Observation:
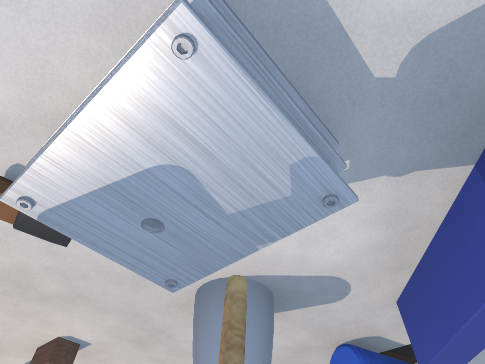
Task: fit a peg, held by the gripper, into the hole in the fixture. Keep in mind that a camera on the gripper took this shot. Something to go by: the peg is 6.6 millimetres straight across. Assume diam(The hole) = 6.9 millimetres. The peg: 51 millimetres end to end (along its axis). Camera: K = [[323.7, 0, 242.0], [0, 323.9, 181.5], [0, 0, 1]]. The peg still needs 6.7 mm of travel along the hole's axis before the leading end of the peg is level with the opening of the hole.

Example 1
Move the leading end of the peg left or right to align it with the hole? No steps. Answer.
left

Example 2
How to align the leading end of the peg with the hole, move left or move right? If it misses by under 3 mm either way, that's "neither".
left

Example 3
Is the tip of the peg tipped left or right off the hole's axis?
right

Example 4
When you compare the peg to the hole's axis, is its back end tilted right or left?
left

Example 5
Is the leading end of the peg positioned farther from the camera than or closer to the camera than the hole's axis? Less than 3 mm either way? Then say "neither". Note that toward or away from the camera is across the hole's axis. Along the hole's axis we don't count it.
farther

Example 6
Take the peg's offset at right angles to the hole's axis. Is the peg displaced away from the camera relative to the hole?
Yes
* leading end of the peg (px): (237, 280)
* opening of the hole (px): (152, 226)
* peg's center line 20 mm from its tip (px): (232, 348)
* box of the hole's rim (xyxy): [140, 218, 164, 233]
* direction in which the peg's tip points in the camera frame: [0.05, -0.66, 0.75]
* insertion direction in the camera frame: [0.02, -0.66, 0.75]
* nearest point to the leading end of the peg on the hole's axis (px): (147, 244)
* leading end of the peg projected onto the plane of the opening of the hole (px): (237, 261)
